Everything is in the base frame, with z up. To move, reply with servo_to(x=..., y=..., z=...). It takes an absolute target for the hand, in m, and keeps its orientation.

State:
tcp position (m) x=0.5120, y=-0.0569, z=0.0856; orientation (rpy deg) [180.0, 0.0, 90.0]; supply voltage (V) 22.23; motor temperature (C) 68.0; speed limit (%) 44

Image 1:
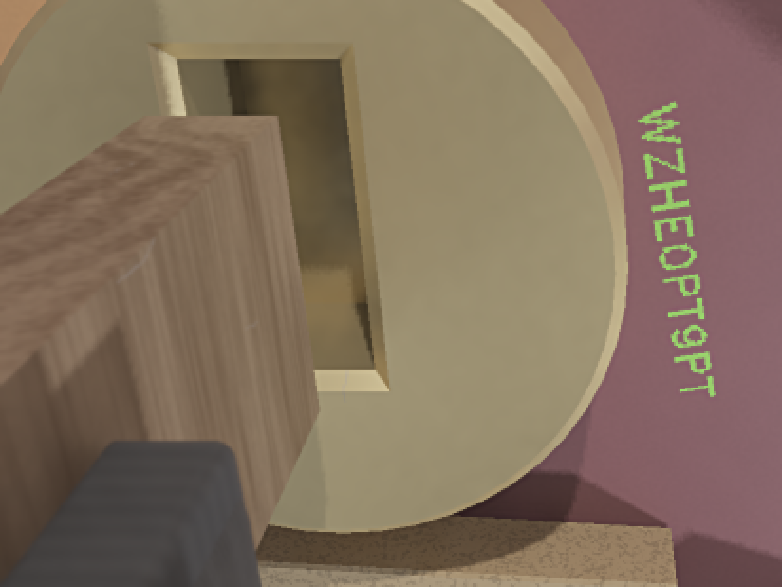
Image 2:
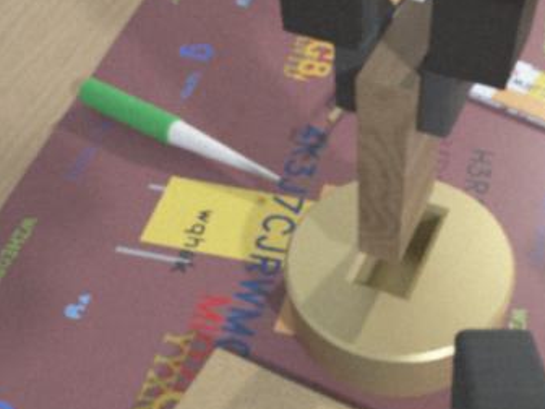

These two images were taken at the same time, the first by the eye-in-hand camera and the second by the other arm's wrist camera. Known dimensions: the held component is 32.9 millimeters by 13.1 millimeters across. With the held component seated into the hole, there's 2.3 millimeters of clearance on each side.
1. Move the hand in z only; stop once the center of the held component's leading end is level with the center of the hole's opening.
servo_to(x=0.5120, y=-0.0569, z=0.0739)
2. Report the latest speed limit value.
44%
